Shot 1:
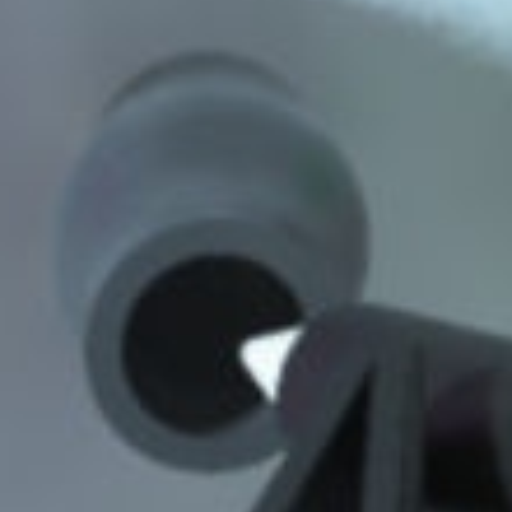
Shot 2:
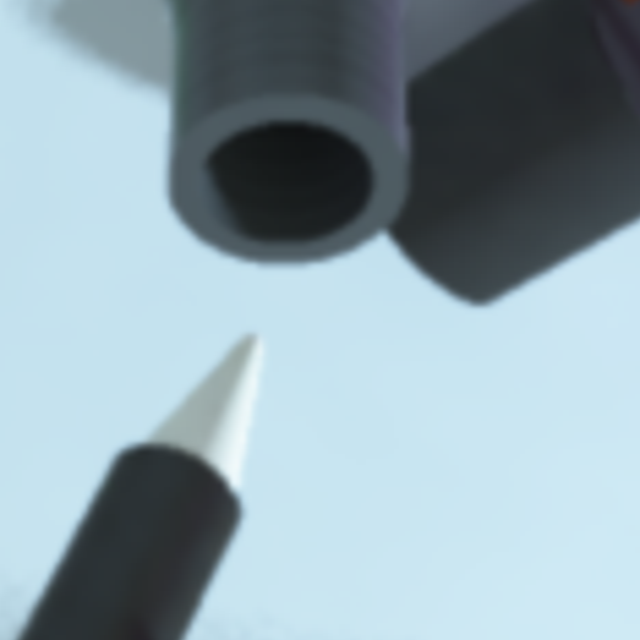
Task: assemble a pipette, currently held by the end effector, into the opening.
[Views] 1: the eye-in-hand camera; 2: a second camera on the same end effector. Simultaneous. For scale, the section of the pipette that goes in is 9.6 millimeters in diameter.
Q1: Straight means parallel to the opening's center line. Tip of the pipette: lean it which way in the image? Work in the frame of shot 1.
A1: Right
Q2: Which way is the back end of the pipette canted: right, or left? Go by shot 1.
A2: It's canted right.
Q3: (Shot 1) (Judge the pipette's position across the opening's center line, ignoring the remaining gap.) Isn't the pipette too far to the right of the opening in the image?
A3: Yes
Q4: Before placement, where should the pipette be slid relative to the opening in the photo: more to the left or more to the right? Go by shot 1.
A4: It should be slid more to the left.
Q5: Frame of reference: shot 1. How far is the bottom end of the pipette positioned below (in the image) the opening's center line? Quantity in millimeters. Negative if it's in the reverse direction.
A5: -3.0
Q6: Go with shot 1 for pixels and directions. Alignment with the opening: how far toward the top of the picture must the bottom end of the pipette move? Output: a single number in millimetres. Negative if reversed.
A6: -3.0
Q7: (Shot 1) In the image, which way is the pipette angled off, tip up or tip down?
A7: Tip down
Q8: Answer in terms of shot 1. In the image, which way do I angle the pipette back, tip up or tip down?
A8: Tip up
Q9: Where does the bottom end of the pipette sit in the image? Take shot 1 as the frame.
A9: (254, 353)
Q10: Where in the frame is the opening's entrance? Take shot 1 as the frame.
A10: (216, 346)
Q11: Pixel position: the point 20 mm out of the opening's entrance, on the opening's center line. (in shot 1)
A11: (218, 403)
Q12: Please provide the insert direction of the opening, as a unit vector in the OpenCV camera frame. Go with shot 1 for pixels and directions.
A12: [-0.18, -0.02, 0.98]
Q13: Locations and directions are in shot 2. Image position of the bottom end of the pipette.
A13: (253, 339)
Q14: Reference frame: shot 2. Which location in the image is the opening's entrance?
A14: (286, 184)
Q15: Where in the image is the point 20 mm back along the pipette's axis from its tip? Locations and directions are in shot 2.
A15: (165, 512)
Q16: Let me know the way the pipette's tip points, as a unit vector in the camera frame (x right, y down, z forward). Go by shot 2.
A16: [0.44, -0.74, 0.50]
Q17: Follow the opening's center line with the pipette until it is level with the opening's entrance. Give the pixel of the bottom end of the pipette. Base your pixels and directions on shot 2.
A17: (254, 206)
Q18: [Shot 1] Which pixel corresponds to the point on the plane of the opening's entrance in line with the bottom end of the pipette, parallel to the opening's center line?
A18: (248, 310)
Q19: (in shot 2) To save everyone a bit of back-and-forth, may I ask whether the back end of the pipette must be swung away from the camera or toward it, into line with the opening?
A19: Toward
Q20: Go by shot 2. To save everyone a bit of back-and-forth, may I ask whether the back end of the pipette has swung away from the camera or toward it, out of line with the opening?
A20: Away
